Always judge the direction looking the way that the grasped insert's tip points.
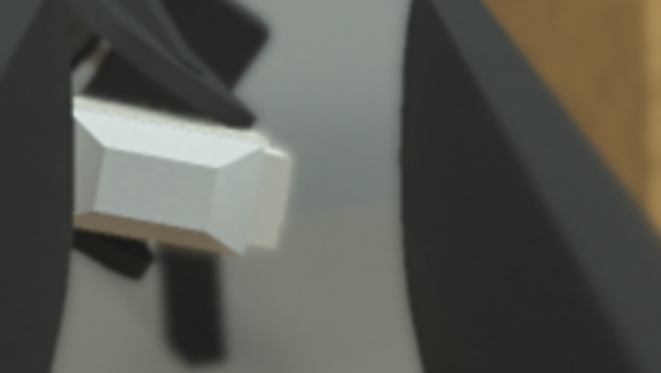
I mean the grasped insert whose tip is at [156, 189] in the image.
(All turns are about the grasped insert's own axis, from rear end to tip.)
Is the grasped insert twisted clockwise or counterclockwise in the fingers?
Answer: clockwise
